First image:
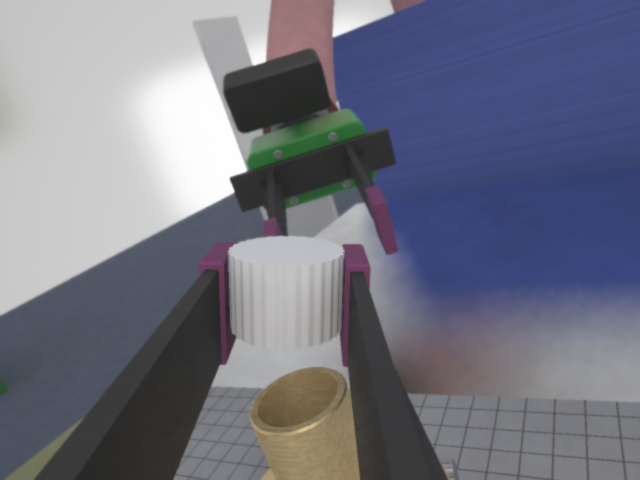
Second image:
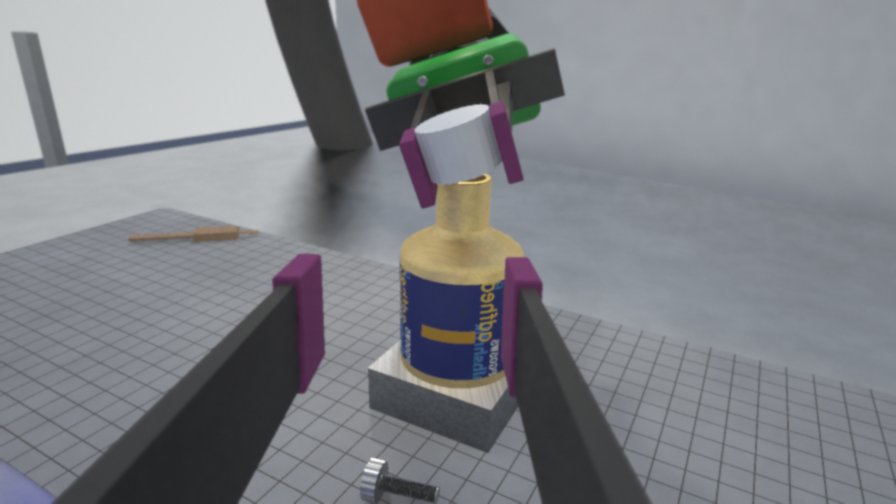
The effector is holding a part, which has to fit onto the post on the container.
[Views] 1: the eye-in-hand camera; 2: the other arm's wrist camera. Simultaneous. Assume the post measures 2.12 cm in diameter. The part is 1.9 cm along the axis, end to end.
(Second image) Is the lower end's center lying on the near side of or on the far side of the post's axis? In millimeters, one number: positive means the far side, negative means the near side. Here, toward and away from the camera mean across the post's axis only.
-18

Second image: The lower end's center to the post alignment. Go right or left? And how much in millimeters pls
Left, 1 mm

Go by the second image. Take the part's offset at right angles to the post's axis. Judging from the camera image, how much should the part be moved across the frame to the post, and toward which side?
1 mm toward the left

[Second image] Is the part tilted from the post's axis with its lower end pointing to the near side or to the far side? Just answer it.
Far side

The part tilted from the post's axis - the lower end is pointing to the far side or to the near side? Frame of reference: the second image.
Far side
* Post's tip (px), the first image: (297, 397)
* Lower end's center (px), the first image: (286, 324)
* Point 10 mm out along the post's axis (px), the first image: (281, 356)
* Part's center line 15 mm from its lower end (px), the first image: (286, 264)
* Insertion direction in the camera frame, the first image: [0.30, 0.91, 0.30]
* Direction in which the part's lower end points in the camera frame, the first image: [-0.02, 0.97, 0.24]
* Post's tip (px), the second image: (464, 176)
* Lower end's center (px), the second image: (466, 168)
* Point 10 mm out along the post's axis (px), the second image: (465, 151)
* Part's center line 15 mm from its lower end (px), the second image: (454, 128)
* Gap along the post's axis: 8 mm
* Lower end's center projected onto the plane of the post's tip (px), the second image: (465, 189)
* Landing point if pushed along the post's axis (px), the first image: (297, 351)
